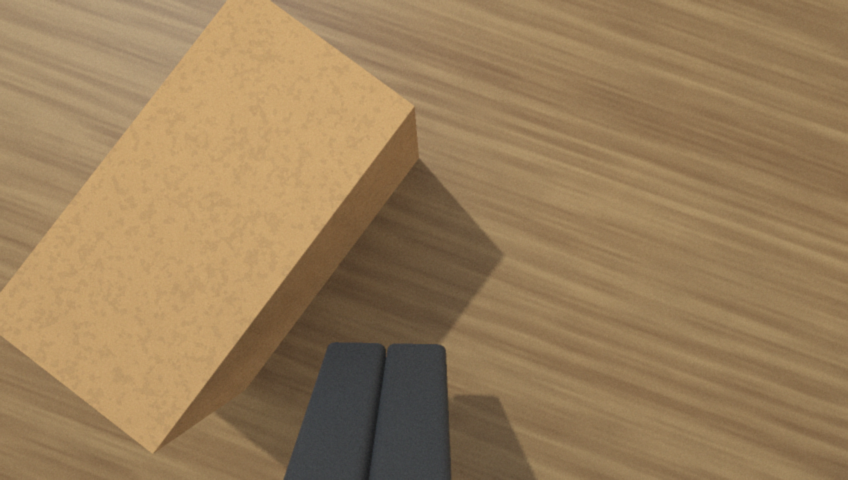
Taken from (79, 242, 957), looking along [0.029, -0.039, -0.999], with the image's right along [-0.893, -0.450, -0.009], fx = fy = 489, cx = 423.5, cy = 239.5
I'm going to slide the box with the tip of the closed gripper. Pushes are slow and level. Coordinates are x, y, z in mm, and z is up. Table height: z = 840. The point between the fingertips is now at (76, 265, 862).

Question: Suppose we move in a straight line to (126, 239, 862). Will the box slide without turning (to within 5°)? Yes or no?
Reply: No

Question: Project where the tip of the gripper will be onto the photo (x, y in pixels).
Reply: (220, 138)

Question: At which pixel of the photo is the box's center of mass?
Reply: (244, 222)
